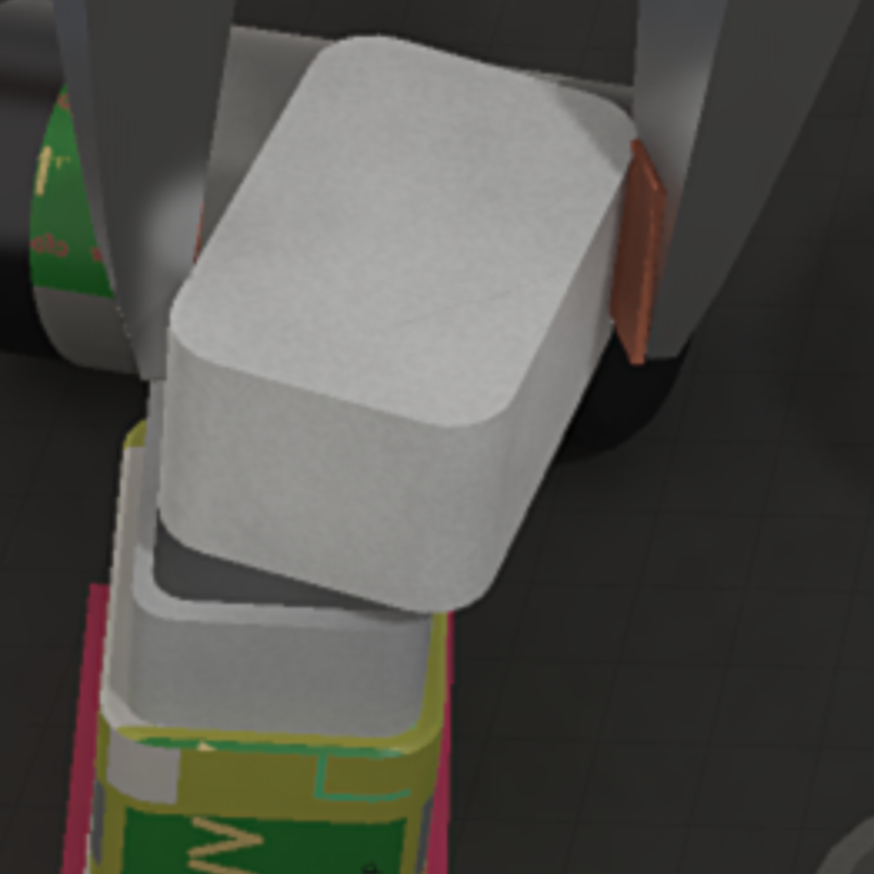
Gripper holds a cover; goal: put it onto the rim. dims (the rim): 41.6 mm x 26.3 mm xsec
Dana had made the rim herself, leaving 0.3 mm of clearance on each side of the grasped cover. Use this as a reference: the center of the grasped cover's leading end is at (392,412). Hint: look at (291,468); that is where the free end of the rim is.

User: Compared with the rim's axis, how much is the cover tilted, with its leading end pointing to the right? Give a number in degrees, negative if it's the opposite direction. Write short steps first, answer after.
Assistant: Leading end at (392,412)
20 mm back along its center line: (408,255)
If it were straight, that would be at (410,245)
The difference has a component of 1.9 px to the left
At about 11.46 px/mm, that's 1.9 / 11.46 = 0.2 mm
Its rear end leans asin(0.2 / 20) = 1° that way, so its leading end points to the right
Answer: 1
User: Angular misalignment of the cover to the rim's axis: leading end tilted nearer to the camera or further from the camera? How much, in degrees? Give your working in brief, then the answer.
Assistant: If it were straight, the cover would be seen about 49° from end-on
It's seen about 45° from end-on
Its rear end leans 49 - 45 = 4° nearer to the camera, so its leading end points further from the camera
Answer: Further, 4 deg
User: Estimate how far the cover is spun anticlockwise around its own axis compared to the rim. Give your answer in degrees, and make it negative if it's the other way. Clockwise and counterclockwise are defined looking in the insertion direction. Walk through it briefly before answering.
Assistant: Across its leading end, its midline runs from (232,367) to (552,457)
Matched to the rim, that would run from (221,403) to (560,422)
So it's rolled about 18° clockwise
Answer: -18
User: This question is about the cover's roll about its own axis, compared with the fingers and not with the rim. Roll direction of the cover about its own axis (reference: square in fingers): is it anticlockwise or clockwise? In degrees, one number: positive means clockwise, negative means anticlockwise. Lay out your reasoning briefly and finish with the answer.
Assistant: Across its leading end, its midline runs from (232,367) to (552,457)
Square in the fingers, that would run from (223,428) to (557,397)
So it's rolled about 30° clockwise
Answer: 30
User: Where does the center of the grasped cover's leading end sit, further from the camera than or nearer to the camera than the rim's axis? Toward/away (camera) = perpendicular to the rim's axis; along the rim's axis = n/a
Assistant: Further
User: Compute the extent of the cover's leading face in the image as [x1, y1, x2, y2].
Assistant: [137, 210, 629, 630]
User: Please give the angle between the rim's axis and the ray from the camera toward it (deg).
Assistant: 48 deg
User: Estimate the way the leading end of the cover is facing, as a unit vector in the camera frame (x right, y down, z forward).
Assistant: [-0.21, 0.74, 0.64]
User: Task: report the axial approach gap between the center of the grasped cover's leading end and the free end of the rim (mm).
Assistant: 6.2 mm
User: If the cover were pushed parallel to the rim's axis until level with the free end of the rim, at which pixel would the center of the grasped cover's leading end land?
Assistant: (386,462)
